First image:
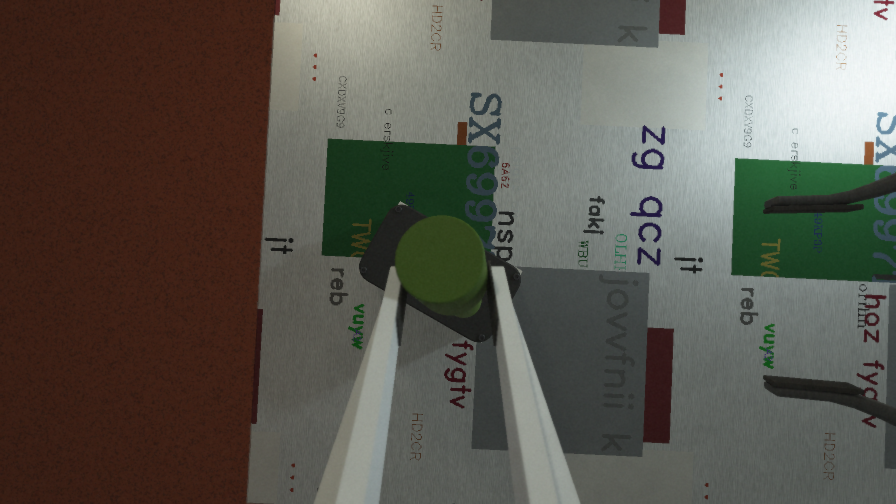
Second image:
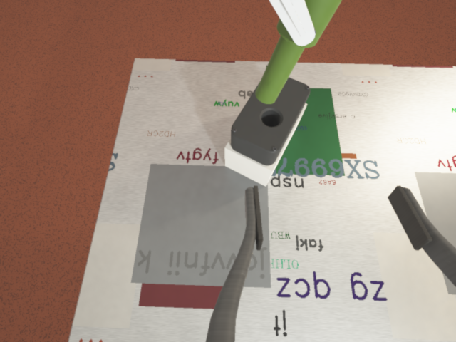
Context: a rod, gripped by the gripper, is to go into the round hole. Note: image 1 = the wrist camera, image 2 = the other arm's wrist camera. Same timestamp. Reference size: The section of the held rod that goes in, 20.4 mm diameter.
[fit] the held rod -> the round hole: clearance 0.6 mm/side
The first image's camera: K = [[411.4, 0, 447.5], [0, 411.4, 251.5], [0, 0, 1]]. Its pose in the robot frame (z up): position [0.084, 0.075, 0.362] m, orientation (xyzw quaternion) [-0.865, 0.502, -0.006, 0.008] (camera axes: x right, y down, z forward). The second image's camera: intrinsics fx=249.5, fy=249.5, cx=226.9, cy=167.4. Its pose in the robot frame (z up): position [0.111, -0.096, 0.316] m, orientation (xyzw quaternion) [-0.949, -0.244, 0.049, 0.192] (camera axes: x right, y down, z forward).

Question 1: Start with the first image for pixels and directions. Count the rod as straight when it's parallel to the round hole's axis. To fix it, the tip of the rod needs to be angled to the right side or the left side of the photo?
It needs to be angled to the left side.

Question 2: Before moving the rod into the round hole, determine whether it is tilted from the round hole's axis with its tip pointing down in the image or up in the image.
Down

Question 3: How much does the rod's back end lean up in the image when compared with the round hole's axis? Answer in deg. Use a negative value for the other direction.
14

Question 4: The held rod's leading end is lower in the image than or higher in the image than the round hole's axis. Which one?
Lower

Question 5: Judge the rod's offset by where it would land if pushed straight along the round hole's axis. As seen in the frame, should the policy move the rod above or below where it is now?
Above

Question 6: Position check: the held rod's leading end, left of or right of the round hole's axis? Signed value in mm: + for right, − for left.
2

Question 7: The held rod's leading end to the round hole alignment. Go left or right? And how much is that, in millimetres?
Left, 2 mm
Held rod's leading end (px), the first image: (463, 299)
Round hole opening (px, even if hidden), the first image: (457, 276)
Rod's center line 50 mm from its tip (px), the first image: (454, 283)
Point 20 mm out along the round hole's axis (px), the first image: (458, 277)
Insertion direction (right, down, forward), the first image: [0.00, 0.02, 1.00]
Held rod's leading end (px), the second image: (265, 96)
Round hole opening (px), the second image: (271, 117)
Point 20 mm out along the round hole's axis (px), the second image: (274, 106)
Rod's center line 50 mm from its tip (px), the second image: (289, 48)
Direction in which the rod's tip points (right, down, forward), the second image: [-0.24, 0.49, 0.84]
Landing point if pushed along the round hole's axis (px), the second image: (260, 119)
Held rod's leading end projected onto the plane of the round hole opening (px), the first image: (461, 294)
